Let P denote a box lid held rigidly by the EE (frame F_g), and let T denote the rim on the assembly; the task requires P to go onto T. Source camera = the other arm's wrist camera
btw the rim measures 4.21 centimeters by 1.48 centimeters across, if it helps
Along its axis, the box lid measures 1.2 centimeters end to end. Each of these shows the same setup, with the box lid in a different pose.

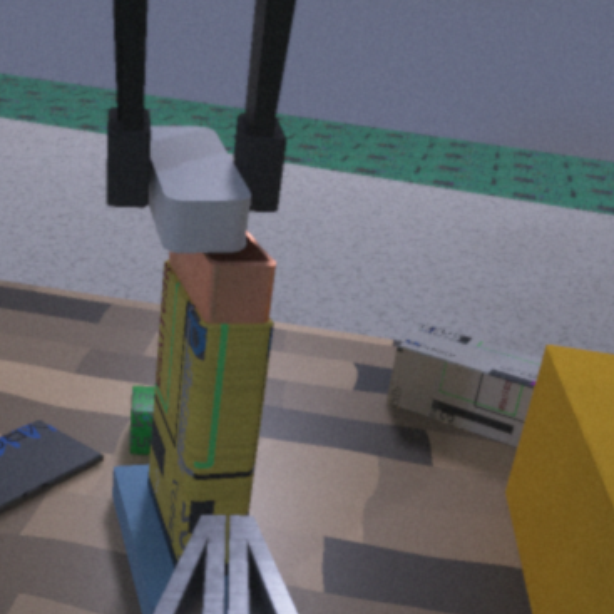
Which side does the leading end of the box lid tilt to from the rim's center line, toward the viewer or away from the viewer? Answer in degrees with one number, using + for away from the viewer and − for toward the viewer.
+8.1
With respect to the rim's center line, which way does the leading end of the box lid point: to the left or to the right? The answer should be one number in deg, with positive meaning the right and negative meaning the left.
+0.7
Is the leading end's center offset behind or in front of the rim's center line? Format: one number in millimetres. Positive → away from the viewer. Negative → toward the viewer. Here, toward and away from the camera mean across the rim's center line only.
+4.5
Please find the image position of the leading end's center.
(188, 209)

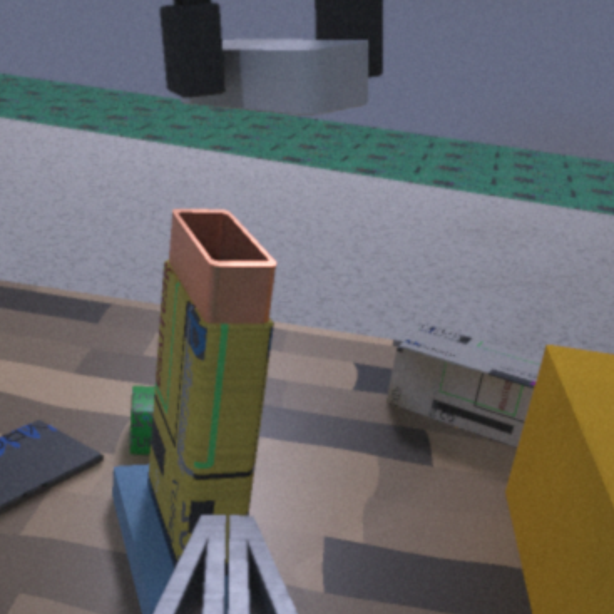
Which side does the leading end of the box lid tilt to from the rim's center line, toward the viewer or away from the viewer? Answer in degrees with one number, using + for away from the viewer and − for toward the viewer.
-0.8
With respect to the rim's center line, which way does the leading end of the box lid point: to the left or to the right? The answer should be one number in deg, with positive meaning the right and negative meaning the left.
+9.6
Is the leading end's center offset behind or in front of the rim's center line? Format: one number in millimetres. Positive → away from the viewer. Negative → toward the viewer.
+0.7
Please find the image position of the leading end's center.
(268, 102)

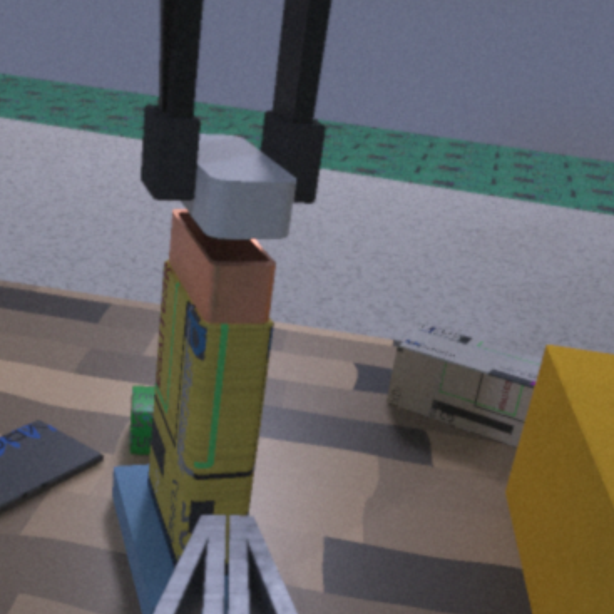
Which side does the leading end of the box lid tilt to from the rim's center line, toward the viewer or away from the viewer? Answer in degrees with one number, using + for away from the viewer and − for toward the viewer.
0.0
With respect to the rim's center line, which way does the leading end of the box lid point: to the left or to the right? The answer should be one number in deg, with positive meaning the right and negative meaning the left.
0.0
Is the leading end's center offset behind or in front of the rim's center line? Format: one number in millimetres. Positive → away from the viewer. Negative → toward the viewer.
0.0
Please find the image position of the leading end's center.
(223, 208)

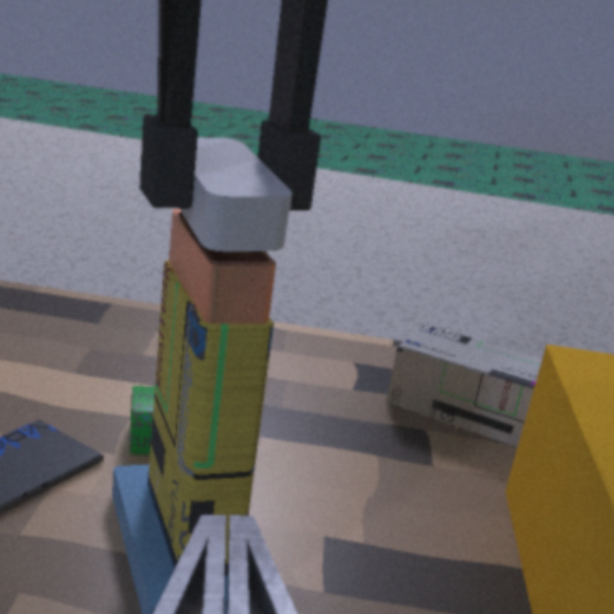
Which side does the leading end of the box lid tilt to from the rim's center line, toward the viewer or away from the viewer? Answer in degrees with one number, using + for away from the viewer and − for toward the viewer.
+3.1
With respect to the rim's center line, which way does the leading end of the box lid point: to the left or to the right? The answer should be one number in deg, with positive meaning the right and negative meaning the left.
-0.4
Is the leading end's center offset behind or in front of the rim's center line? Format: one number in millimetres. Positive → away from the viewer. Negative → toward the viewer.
+3.2
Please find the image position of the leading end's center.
(220, 215)

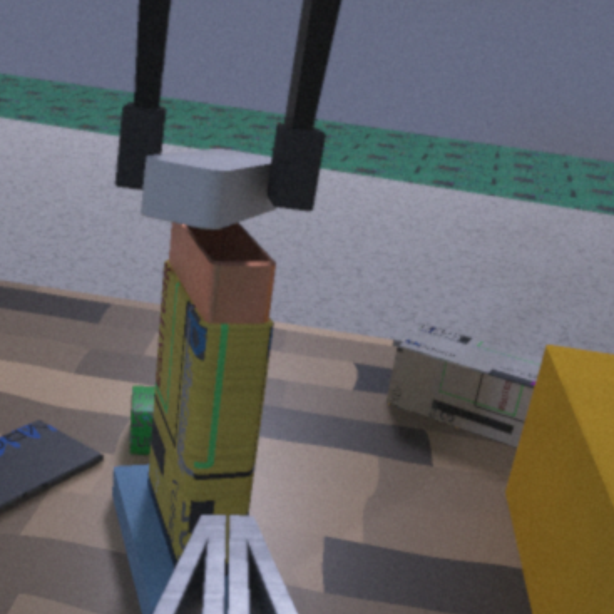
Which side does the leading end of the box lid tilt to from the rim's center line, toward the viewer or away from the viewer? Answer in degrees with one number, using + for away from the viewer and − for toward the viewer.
-6.3
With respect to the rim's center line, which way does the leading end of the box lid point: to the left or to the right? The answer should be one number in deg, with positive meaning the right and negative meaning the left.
-2.2
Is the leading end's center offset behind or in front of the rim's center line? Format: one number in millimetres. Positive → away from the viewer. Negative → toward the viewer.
+1.8
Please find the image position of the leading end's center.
(213, 211)

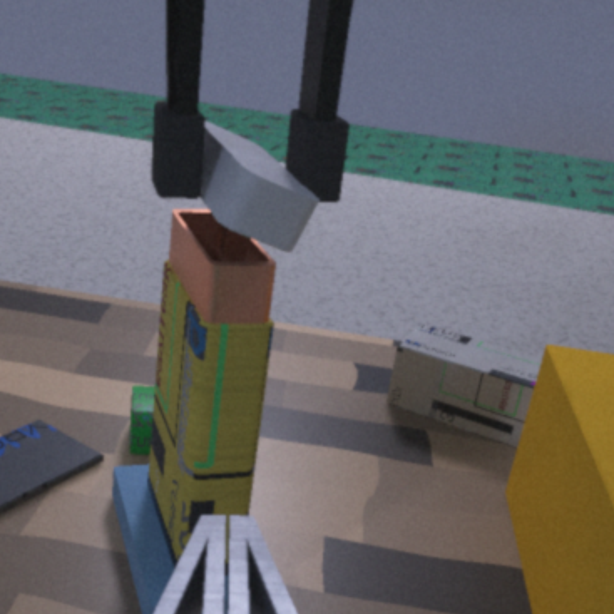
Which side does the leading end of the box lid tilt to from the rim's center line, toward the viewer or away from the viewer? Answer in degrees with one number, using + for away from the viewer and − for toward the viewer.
-3.6
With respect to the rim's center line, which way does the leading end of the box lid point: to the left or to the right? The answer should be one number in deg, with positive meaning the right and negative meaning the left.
-20.3
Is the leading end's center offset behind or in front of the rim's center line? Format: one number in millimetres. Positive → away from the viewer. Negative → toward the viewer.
-2.3
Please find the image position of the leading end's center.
(230, 205)

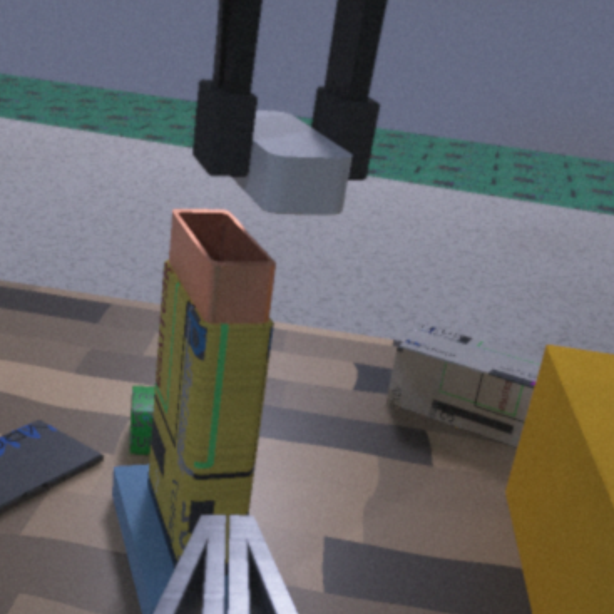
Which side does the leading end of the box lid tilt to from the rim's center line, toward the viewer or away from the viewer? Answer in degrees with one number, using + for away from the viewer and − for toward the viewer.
+1.5
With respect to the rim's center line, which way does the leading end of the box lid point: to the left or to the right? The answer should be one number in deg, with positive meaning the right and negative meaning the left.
-0.2
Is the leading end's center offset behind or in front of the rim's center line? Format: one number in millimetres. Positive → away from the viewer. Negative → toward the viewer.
+4.7
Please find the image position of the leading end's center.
(273, 184)

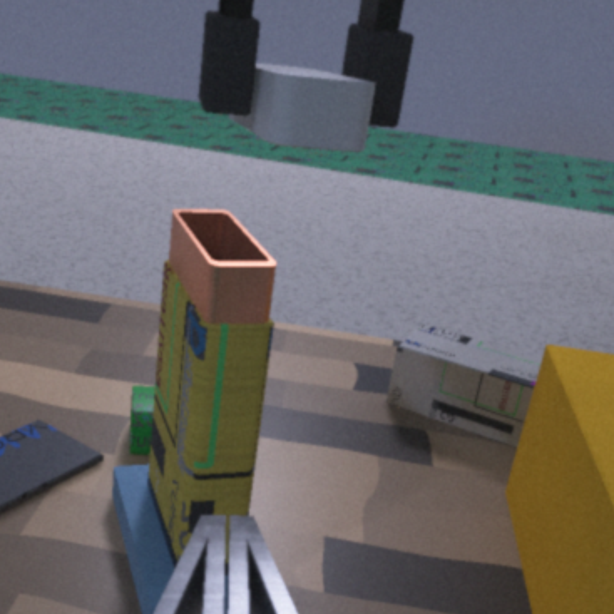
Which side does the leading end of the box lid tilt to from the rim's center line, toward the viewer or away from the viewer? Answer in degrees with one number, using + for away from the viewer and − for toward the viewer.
-4.4
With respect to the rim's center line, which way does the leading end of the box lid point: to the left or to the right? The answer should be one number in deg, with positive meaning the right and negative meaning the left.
-0.3
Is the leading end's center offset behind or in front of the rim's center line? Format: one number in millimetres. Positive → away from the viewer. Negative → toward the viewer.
-13.9
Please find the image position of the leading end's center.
(289, 133)
